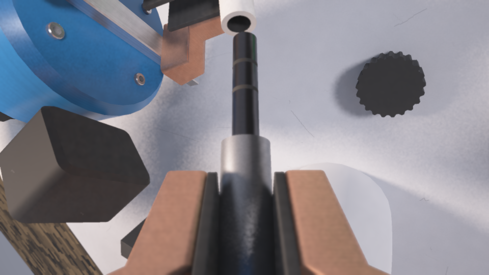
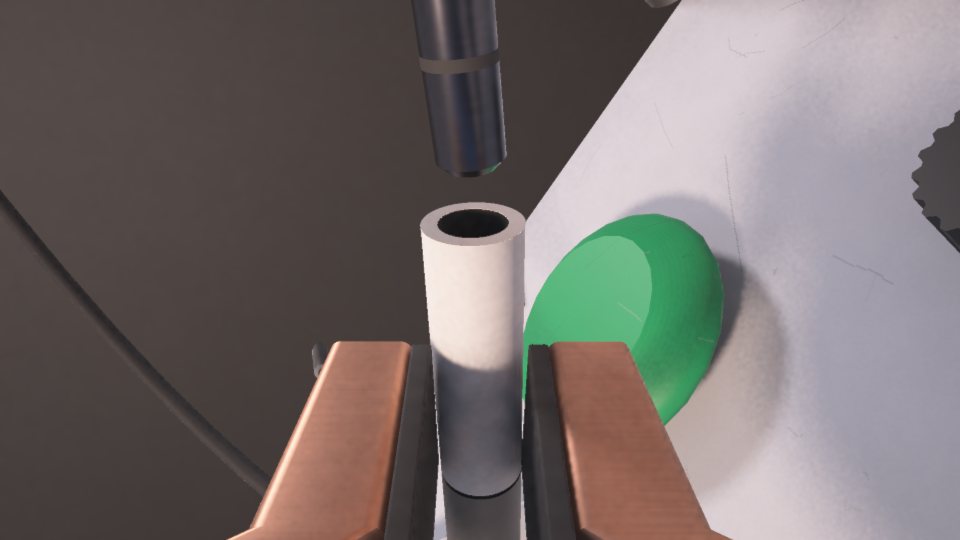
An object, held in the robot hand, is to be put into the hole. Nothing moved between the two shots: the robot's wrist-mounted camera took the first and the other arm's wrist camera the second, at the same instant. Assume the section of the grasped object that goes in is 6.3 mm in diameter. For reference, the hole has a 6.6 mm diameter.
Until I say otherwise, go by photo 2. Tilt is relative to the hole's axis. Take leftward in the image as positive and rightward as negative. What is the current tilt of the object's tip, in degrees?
-4°

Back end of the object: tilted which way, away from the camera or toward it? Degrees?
Toward the camera, 4°

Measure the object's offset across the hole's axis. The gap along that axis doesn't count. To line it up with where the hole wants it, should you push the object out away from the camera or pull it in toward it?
Pull in

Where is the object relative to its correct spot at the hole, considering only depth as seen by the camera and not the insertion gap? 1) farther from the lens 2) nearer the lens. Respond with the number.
1

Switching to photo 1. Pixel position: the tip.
[244, 37]

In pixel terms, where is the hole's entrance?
[238, 24]

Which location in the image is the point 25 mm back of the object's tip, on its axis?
[245, 123]

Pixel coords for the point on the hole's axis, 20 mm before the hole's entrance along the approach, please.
[246, 89]

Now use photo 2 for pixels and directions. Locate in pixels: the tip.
[471, 167]

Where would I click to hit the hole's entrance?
[473, 223]

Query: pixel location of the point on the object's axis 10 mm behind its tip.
[458, 50]

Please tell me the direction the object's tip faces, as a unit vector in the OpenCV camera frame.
[0.10, 0.83, 0.54]

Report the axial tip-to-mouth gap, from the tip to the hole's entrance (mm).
5 mm

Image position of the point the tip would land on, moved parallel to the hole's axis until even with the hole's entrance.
[473, 217]

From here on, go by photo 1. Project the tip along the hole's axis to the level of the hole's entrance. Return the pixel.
[243, 22]
